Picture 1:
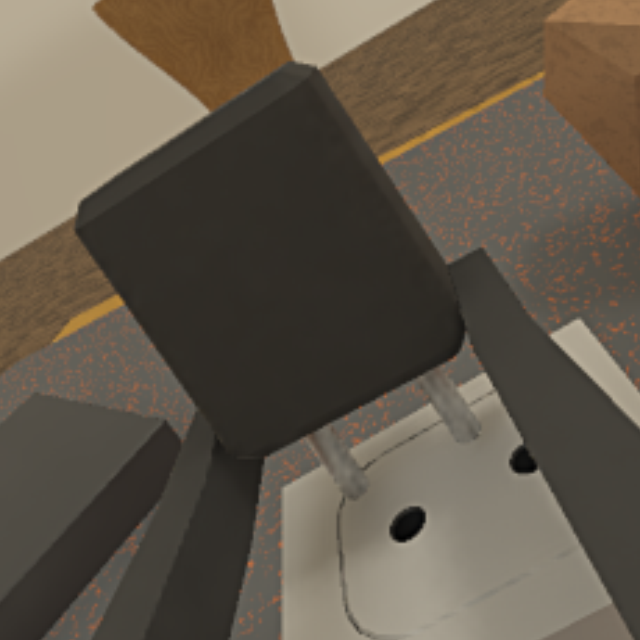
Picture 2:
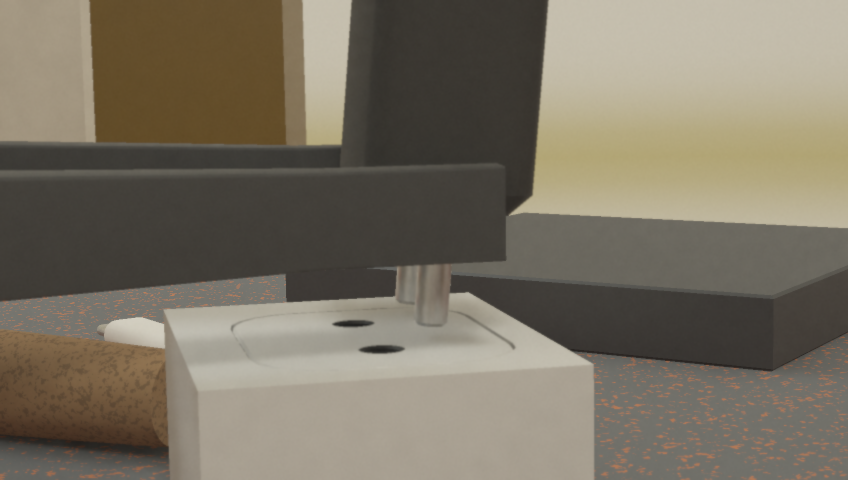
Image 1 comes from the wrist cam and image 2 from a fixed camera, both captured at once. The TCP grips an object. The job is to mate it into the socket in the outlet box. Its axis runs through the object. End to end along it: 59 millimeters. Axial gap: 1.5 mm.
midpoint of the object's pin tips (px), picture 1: [413, 463]
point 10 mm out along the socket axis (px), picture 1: [429, 435]
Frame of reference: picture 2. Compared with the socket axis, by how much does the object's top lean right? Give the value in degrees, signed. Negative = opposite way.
5
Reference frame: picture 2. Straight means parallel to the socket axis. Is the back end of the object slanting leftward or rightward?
It slants rightward.
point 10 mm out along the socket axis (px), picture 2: [365, 259]
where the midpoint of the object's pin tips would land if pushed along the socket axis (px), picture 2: [420, 324]
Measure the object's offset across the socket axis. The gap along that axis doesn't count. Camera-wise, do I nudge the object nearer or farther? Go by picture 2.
nearer
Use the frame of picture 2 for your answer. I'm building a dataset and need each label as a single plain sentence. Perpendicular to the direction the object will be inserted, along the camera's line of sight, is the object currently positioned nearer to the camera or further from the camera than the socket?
It is positioned further from the camera.
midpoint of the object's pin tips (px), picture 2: [419, 313]
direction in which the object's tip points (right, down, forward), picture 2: [-0.07, 0.99, 0.10]
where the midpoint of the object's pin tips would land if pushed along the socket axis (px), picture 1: [418, 471]
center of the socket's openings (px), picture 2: [366, 335]
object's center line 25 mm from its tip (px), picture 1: [319, 325]
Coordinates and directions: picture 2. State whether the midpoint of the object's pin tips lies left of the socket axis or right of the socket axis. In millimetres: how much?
7.0 mm right
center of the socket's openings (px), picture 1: [467, 491]
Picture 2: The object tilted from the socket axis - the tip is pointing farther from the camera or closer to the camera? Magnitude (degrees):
1° closer
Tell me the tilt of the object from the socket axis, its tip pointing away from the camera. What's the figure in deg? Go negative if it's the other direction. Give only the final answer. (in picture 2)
-1
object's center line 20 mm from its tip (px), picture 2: [430, 165]
